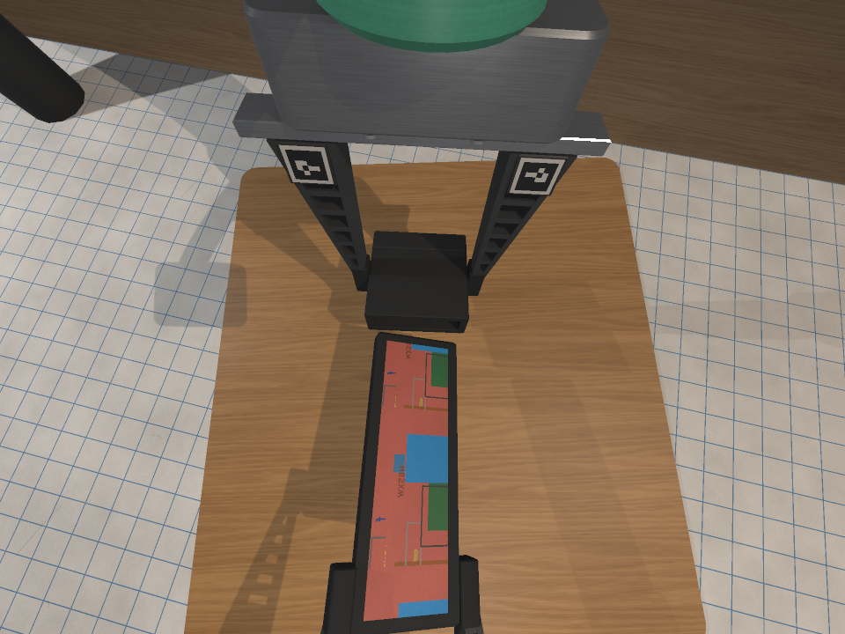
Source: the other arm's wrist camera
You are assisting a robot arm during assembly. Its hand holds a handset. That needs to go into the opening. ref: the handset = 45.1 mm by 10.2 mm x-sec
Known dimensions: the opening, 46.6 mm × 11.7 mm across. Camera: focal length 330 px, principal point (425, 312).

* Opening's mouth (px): (416, 324)
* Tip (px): (416, 339)
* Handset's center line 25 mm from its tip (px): (414, 383)
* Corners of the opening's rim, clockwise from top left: (372, 318), (460, 321), (457, 330), (374, 327)
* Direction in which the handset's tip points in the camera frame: [0.03, -0.90, 0.43]
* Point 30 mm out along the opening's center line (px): (414, 378)
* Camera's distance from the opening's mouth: 18.1 cm
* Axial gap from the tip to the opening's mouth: 0.0052 m
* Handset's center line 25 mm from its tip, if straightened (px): (414, 383)
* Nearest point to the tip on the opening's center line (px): (416, 333)
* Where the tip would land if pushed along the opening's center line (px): (416, 330)

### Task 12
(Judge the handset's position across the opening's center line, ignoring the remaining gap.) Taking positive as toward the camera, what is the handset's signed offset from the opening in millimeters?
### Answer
-8.8 mm

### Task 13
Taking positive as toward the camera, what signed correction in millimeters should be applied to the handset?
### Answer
+8.8 mm

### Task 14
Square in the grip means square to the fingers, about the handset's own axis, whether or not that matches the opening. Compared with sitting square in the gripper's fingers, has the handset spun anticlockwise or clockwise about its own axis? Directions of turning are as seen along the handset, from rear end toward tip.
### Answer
Anticlockwise

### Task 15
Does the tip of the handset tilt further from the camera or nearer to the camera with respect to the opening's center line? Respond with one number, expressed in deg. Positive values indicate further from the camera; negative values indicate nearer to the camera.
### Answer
-1

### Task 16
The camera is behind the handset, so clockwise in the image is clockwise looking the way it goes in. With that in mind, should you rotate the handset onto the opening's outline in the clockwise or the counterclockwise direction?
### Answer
Rotate it in the counterclockwise direction.

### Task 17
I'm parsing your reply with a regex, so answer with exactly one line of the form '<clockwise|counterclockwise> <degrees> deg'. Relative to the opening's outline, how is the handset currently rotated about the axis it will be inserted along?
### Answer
clockwise 16 deg
